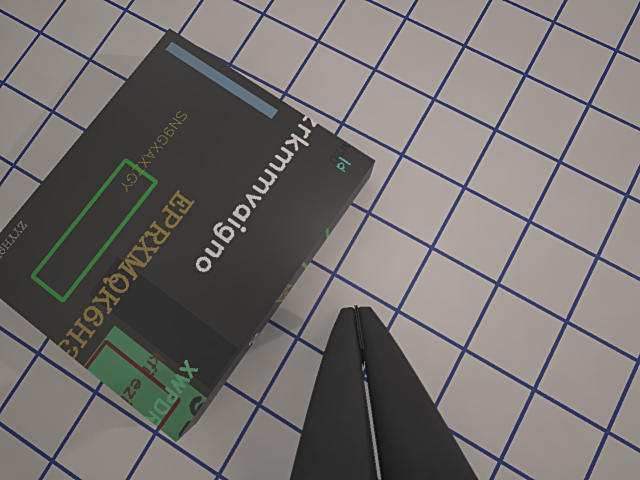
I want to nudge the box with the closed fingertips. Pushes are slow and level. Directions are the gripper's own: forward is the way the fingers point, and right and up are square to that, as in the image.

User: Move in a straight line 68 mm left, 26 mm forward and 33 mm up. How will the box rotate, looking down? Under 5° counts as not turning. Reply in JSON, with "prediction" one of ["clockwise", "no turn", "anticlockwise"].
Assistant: {"prediction": "no turn"}

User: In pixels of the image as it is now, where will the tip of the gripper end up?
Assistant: (207, 231)

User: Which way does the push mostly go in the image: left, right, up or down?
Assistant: left
